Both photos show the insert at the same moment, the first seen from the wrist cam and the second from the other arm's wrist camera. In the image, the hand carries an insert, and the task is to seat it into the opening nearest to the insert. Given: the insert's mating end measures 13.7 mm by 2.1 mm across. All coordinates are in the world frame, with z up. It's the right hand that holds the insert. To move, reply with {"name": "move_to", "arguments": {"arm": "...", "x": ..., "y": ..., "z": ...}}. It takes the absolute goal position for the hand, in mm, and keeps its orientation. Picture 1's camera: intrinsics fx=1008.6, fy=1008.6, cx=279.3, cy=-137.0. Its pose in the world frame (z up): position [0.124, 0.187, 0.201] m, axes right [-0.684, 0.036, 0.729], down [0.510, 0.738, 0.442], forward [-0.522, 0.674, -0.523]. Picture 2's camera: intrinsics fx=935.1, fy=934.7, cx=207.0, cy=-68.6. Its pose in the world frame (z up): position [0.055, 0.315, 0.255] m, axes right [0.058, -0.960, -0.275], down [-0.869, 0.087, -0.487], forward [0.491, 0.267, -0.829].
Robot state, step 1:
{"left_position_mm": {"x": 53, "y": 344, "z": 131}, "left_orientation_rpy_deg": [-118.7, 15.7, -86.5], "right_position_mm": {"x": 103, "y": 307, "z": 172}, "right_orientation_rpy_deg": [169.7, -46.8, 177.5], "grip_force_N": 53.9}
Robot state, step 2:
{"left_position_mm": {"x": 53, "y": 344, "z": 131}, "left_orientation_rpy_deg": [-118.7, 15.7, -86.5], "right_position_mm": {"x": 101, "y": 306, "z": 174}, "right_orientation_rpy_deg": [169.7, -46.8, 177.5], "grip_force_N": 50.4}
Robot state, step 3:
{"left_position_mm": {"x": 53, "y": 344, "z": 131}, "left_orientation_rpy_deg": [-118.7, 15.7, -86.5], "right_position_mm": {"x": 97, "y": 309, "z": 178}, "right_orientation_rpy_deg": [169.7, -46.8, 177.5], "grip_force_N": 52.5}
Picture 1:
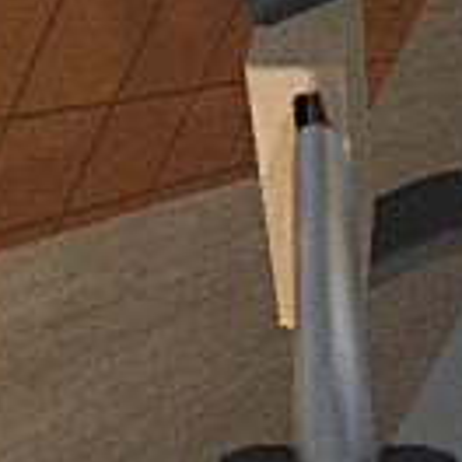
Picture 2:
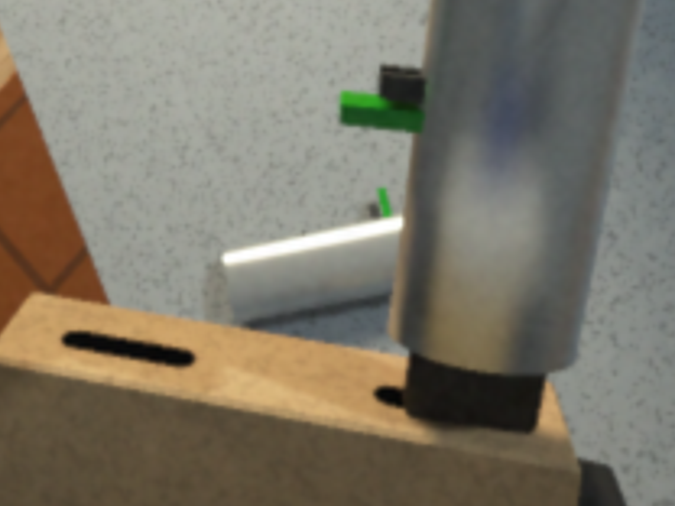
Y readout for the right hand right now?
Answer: 309 mm

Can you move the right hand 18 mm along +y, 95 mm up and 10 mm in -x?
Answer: {"name": "move_to", "arguments": {"arm": "right", "x": 87, "y": 327, "z": 273}}

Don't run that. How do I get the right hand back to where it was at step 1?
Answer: {"name": "move_to", "arguments": {"arm": "right", "x": 103, "y": 307, "z": 172}}

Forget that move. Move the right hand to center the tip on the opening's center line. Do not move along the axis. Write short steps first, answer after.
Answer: Now at {"x": 97, "y": 309, "z": 178}
Move by {"x": 1, "y": 2, "z": -1}
x: 97 + 1 = 98
y: 309 + 2 = 311
z: 178 - 1 = 177
So: {"name": "move_to", "arguments": {"arm": "right", "x": 98, "y": 311, "z": 177}}
